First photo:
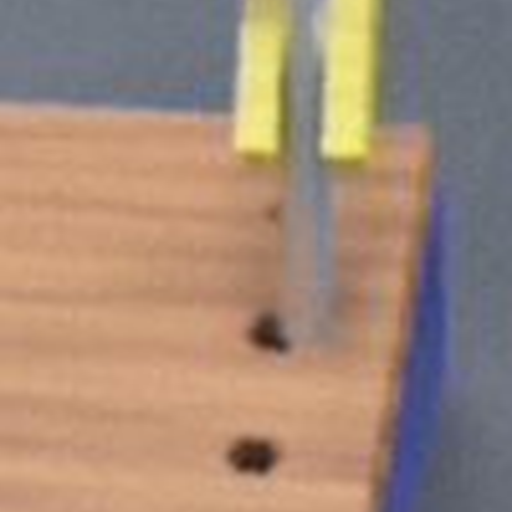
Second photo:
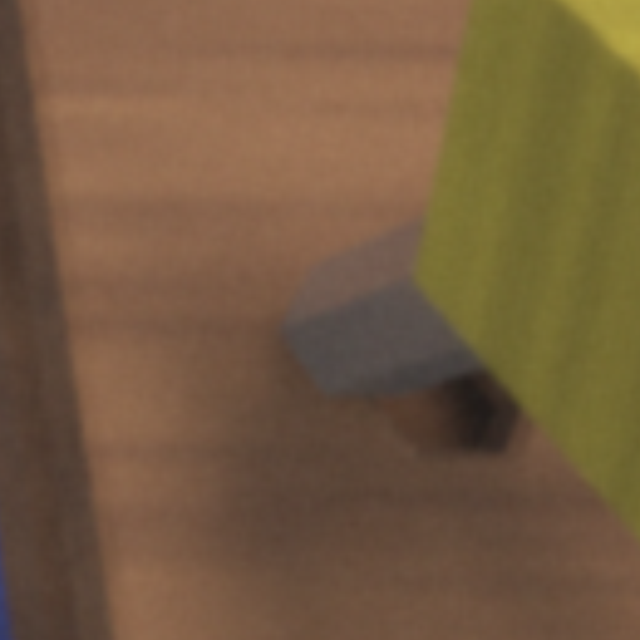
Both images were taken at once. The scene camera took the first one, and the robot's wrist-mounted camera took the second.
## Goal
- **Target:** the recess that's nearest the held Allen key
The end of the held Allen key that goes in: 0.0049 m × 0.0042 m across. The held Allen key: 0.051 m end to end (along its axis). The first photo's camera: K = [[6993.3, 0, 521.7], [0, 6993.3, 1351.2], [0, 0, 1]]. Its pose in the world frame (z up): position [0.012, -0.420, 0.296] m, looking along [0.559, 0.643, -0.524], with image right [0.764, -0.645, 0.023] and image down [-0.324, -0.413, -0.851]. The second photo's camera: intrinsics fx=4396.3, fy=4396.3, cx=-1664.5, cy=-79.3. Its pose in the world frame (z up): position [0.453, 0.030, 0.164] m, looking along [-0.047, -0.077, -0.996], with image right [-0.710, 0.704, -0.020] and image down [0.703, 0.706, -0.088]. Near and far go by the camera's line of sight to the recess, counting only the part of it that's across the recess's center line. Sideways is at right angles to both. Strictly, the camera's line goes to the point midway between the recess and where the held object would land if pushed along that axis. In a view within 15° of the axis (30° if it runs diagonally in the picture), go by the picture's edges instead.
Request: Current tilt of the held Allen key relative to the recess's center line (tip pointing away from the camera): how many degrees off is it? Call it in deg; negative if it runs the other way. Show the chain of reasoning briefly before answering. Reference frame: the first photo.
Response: Tip at [305, 338]
30 mm back along its center line: [305, 70]
If it were straight, that would be at [294, 102]
The difference has a component of 35.2 px farther from the camera
At about 7.01 px/mm, that's 35.2 / 7.01 = 5.0 mm
Its back end leans asin(5.0 / 30) = 10° that way, so its tip points closer to the camera
Answer: -10
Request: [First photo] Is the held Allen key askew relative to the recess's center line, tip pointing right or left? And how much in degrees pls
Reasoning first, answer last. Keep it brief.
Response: Tip at [305, 338]
30 mm back along its center line: [305, 70]
If it were straight, that would be at [294, 102]
The difference has a component of 13.0 px right
At about 10.56 px/mm, that's 13.0 / 10.56 = 1.2 mm
Its back end leans asin(1.2 / 30) = 2° that way, so its tip points left
Answer: 2° left
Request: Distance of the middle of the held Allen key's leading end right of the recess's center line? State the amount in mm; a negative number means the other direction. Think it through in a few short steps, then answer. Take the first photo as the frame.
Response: Tip at [305, 338], recess at [274, 331]
Gap along the axis ≈ 0.5 mm
Pushed straight in, it lands at [305, 341]
Its miss has a component of 30.0 px right
Scale that way ≈ 10.22 px/mm
Offset = 30.0 / 10.22 = 2.9 mm
Answer: 2.9
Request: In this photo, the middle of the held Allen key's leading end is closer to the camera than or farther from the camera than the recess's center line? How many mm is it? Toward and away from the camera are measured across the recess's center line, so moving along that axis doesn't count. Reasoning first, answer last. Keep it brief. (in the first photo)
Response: The first photo: tip at [305, 338], recess at [274, 331]
The second photo: tip at [352, 331], recess at [451, 373]
Let g be the gap along the axis, d the offset away from the first photo's camera, and s the offset to the right in the first photo
s ≈ 2.9 mm
In the first photo it looks -0.8 mm out along the axis: 0.73 g + 0.68 d = -0.8
In the second photo it looks -2.8 mm across the axis (down is positive): 0.89 d - 0.45 s = -2.8
Solving: g = 0.5 mm, d = -1.7 mm
Answer: 1.7 mm closer
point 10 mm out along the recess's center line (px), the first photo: [270, 254]
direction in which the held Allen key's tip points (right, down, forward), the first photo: [-0.02, 0.75, 0.66]
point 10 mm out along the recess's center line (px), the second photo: [593, 266]
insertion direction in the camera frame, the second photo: [0.01, 0.42, 0.91]
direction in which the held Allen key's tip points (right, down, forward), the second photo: [0.03, 0.25, 0.97]
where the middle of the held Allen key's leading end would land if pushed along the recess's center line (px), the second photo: [346, 336]
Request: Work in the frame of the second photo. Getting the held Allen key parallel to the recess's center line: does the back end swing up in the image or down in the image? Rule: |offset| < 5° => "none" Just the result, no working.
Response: up
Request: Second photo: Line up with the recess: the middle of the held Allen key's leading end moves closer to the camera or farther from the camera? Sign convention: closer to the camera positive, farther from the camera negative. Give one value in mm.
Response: -1.8
